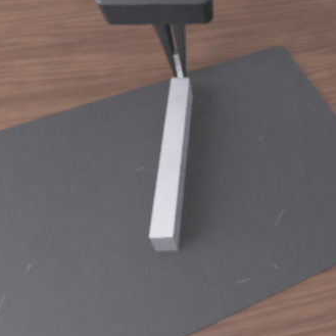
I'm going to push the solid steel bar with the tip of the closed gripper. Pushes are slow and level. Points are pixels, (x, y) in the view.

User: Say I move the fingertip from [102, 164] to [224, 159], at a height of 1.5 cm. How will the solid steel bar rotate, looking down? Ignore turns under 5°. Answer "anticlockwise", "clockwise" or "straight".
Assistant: anticlockwise
